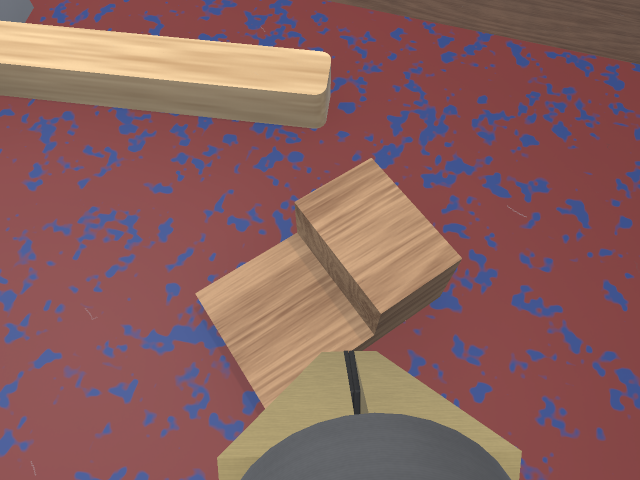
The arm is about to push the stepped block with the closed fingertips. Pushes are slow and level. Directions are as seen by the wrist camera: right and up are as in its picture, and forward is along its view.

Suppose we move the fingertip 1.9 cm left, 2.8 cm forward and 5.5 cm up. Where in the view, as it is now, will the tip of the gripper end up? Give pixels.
(295, 211)

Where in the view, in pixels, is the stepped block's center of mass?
(342, 274)

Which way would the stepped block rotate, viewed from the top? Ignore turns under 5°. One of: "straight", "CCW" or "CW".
CW

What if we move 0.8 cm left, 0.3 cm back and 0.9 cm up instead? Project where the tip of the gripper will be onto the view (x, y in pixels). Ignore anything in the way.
(326, 341)

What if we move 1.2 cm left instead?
(313, 366)

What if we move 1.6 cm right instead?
(396, 366)

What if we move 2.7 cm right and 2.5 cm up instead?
(426, 293)
